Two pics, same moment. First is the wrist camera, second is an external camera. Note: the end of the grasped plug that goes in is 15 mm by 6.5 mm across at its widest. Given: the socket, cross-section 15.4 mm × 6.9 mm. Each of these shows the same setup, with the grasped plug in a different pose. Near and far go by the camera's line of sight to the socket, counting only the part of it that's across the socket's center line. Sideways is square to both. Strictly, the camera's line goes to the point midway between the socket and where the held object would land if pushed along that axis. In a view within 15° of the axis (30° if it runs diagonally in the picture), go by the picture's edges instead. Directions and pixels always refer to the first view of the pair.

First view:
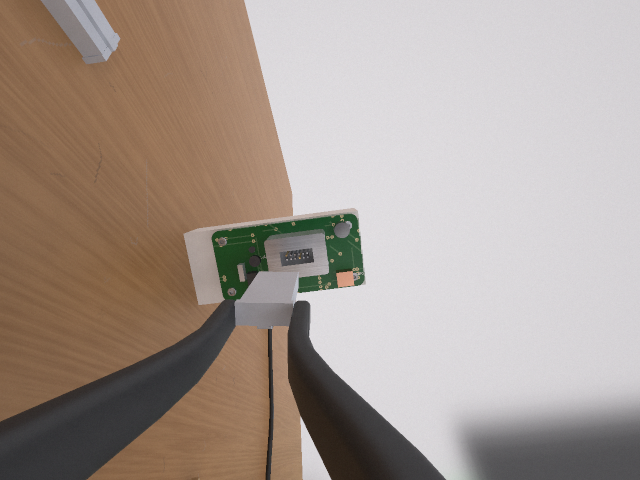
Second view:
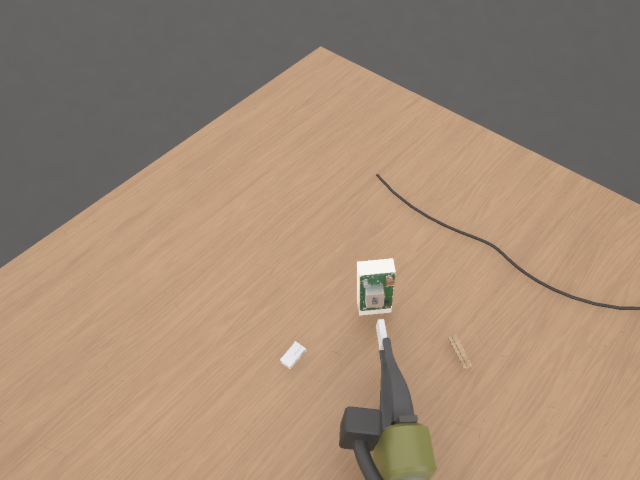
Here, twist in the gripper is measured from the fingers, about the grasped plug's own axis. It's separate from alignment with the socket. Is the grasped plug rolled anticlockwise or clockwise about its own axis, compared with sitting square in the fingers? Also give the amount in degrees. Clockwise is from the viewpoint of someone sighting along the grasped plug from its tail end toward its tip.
0°
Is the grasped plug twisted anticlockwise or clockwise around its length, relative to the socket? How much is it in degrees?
clockwise, 8°
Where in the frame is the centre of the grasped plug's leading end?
(278, 279)
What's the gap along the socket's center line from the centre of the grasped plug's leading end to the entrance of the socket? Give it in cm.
2.42 cm

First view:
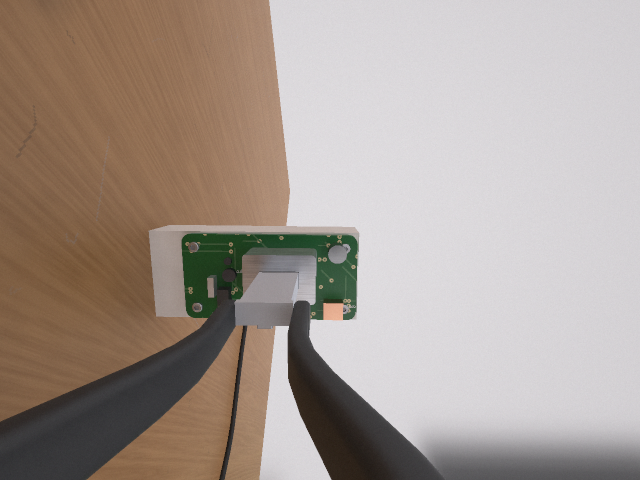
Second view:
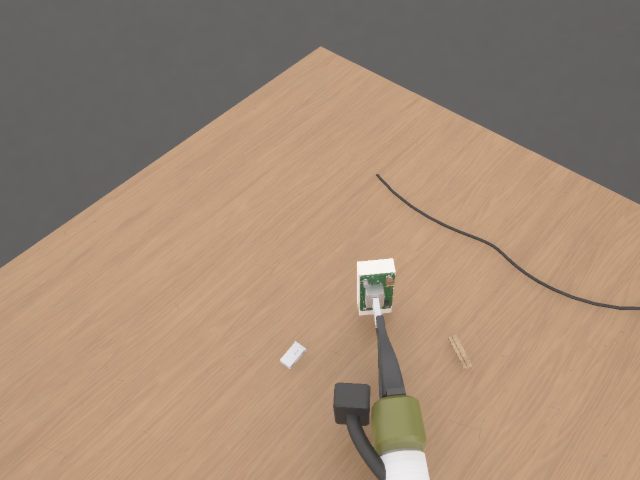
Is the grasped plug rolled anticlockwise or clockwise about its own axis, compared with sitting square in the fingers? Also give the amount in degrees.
0°
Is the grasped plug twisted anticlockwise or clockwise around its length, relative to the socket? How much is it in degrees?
0°
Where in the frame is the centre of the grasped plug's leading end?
(279, 280)
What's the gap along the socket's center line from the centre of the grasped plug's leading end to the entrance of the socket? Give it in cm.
0.02 cm

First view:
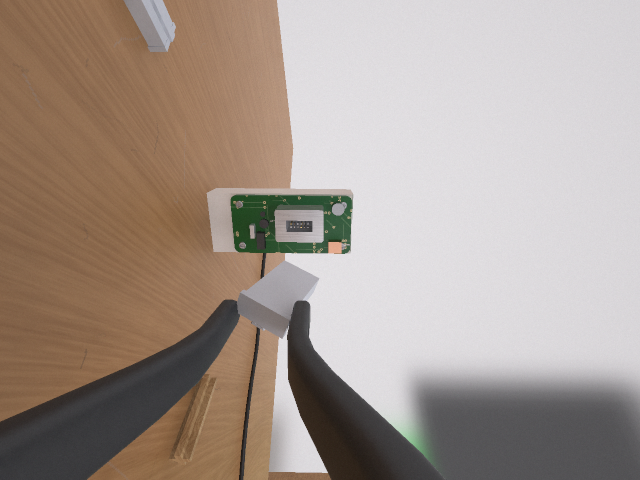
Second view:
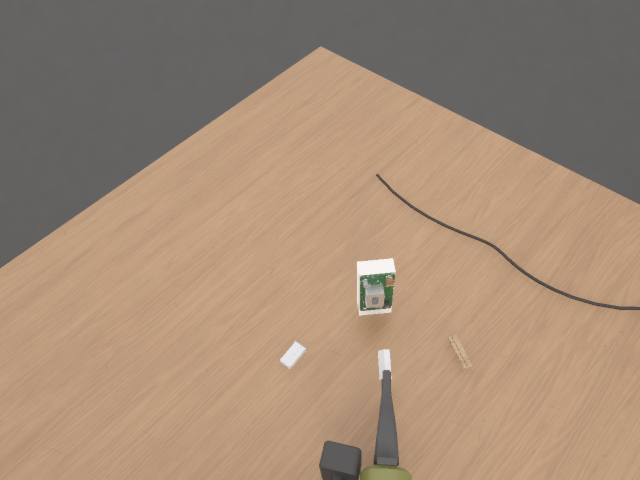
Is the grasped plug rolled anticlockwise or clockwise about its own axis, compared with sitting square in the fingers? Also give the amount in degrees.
clockwise, 21°
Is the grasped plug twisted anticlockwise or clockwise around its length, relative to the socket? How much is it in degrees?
clockwise, 20°
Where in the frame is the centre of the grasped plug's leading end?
(299, 275)
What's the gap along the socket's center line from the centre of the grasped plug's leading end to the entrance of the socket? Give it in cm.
6.14 cm
